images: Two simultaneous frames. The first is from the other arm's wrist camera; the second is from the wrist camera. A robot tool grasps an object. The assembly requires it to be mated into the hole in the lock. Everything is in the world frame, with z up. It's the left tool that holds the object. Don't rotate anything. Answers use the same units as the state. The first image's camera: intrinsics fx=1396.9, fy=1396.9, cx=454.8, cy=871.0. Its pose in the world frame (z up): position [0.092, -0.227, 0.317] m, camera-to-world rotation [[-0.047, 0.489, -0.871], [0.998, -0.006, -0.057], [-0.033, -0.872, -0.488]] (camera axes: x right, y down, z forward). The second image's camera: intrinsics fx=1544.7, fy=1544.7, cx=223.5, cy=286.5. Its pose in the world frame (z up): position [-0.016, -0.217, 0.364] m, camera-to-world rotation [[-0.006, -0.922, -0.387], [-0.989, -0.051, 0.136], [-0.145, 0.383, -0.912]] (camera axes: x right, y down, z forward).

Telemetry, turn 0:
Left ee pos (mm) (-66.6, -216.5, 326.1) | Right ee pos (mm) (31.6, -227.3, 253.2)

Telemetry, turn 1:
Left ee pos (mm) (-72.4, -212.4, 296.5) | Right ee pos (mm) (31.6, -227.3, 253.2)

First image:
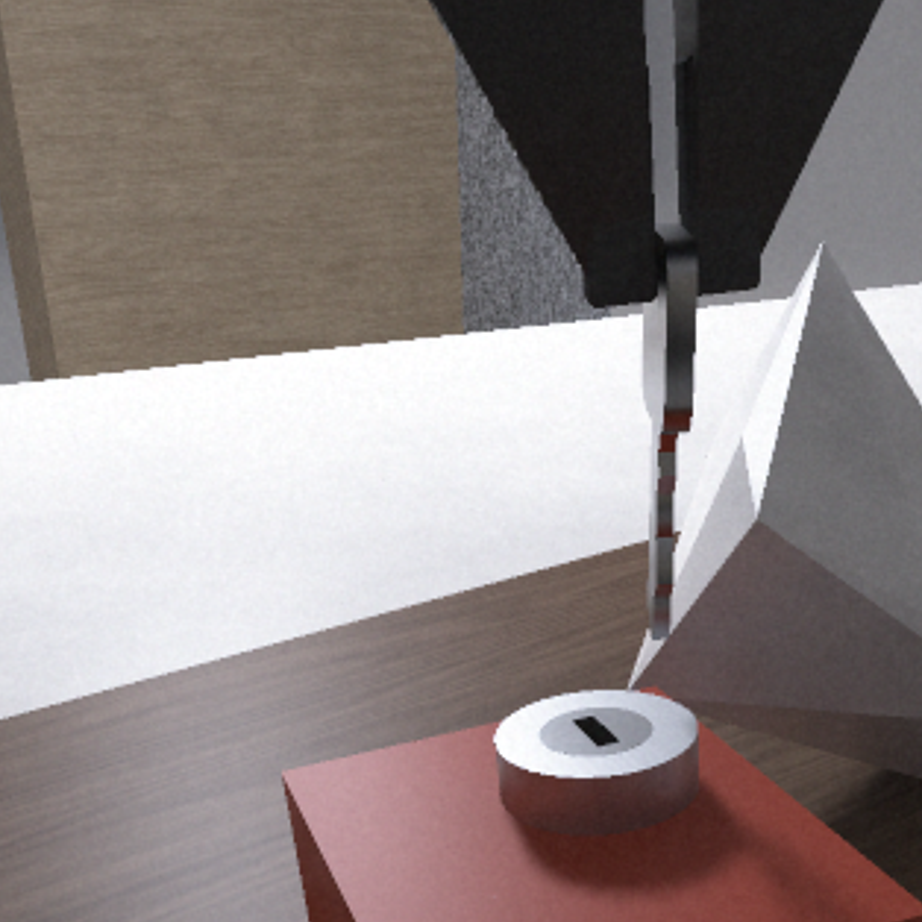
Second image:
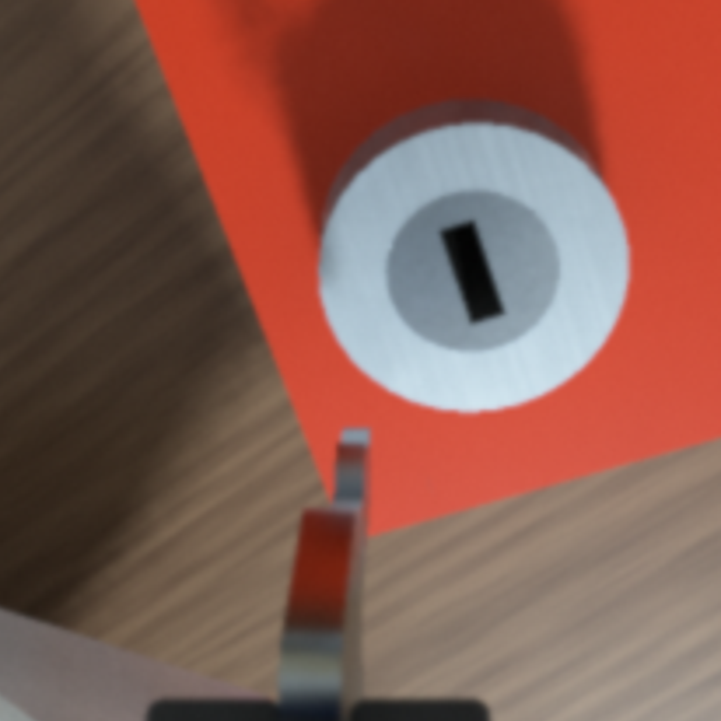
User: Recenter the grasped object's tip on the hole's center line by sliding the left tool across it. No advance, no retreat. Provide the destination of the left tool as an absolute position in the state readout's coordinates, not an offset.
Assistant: (-60.8, -221.1, 295.6)

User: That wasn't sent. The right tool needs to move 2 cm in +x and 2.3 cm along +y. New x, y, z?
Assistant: (51.6, -204.3, 253.2)
